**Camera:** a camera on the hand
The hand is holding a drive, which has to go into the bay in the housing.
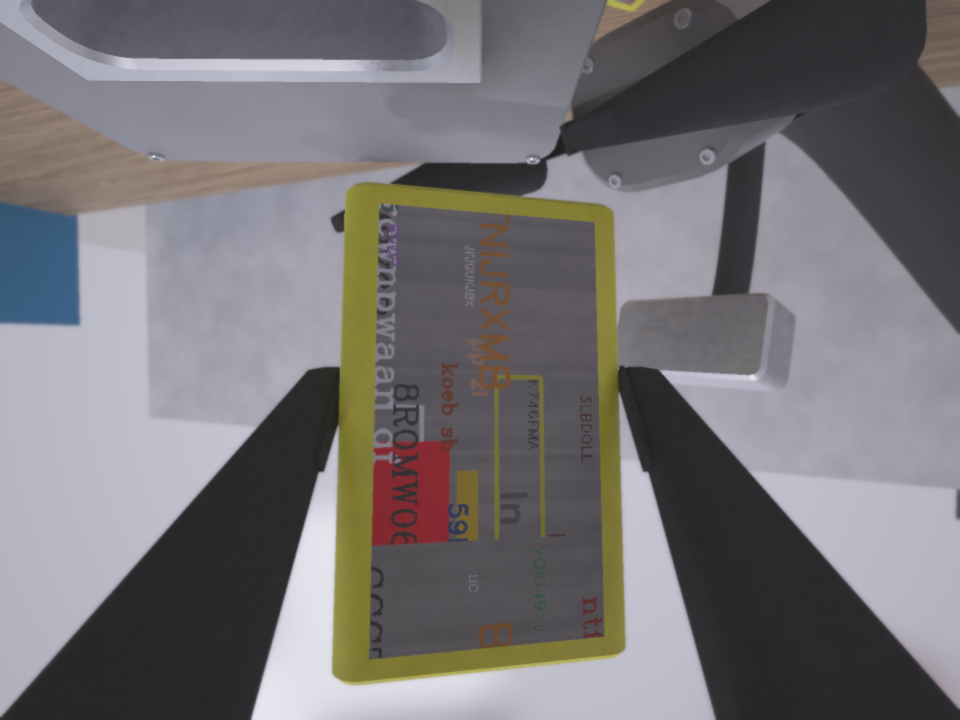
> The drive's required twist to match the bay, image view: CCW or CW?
CCW
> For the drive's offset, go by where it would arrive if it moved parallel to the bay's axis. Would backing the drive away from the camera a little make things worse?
Yes
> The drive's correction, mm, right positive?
-44.1 mm
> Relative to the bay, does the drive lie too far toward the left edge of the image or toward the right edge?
It lies too far toward the right edge.
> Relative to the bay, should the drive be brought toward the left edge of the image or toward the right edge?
It should be brought toward the left edge.
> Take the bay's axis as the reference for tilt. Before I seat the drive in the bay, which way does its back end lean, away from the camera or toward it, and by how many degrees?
Toward the camera, by 8.0 degrees.
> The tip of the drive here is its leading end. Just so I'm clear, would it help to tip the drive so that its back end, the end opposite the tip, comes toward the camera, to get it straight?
No
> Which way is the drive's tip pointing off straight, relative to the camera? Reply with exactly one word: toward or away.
away
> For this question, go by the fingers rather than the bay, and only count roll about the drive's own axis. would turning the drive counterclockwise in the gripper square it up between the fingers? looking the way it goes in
yes
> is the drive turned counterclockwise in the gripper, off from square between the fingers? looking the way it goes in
no
